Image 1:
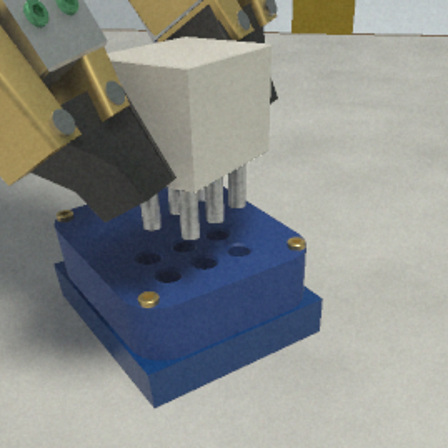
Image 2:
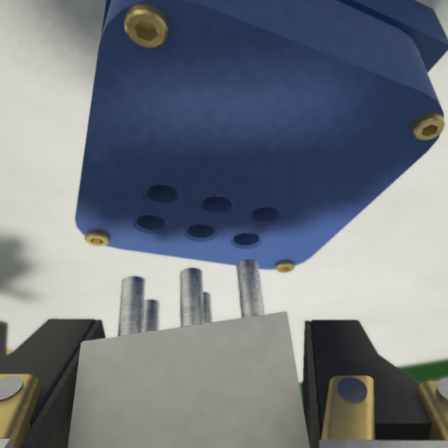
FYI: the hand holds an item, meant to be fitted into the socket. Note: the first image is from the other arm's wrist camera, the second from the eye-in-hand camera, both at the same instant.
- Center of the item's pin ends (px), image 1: (196, 215)
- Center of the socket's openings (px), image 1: (194, 253)
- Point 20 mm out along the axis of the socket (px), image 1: (188, 187)
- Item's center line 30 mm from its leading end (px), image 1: (188, 92)
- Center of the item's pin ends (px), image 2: (196, 284)
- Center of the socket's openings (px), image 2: (208, 221)
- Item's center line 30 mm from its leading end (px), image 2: (201, 434)
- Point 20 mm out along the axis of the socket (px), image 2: (206, 302)
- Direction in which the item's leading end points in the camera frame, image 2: [-0.15, -0.81, 0.57]
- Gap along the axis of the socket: 14.1 mm
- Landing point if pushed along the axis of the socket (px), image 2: (198, 230)
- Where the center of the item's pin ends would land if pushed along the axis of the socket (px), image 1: (200, 261)

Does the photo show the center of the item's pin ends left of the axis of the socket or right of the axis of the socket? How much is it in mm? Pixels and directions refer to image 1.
Right, 1.6 mm

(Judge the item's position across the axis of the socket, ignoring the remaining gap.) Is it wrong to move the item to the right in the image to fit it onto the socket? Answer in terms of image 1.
Yes

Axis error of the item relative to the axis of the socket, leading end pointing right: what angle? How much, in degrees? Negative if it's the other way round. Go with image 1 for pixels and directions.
-1

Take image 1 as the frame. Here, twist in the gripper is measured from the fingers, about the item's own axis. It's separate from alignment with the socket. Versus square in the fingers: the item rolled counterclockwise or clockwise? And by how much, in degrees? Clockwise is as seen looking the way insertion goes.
Counterclockwise, 1°

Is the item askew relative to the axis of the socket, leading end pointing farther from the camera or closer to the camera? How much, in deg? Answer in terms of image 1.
Closer, 4°

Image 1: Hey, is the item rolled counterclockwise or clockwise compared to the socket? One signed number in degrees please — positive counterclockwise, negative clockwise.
27

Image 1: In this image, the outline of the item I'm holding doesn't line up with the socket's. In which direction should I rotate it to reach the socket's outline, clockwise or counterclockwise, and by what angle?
Clockwise, 27°.

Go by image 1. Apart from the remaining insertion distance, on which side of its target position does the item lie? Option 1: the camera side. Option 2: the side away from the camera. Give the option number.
1

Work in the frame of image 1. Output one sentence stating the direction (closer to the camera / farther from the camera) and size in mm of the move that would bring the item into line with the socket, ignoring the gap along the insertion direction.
Move it 4.8 mm farther from the camera.
